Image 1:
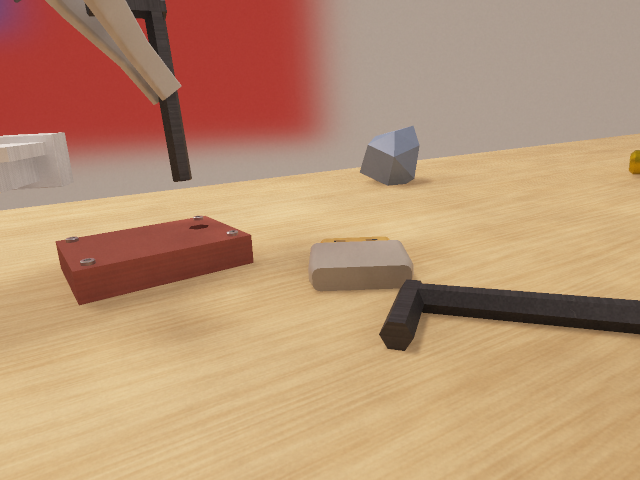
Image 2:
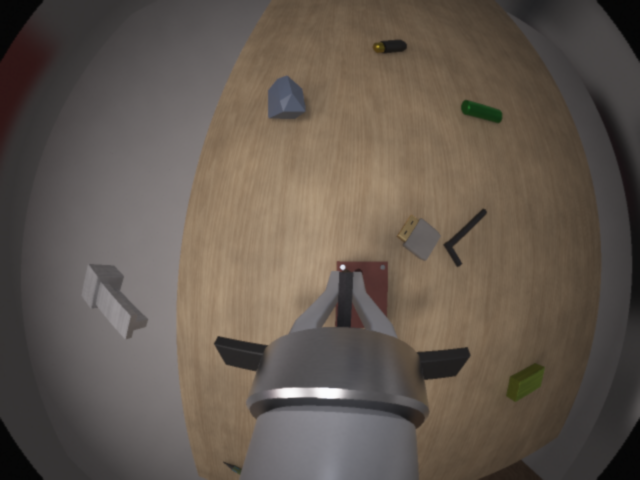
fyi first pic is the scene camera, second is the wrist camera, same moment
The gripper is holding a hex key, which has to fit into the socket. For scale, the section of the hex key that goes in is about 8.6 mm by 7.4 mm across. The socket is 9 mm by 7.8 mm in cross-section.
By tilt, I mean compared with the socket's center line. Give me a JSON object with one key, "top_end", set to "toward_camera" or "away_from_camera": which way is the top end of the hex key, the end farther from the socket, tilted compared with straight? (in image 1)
{"top_end": "away_from_camera"}

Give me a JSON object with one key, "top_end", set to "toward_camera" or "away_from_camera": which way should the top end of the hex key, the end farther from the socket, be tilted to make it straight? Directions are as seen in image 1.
{"top_end": "toward_camera"}

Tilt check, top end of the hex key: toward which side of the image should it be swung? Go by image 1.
Right

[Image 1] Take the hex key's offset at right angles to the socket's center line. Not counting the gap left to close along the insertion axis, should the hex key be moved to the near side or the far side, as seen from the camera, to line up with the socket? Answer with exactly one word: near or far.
near

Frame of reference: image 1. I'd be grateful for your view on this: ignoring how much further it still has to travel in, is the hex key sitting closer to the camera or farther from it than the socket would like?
farther

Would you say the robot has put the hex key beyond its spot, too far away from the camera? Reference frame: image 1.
Yes

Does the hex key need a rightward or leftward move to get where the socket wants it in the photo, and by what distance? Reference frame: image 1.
Rightward, 4 mm

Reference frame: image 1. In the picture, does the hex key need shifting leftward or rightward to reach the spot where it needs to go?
It needs shifting rightward.
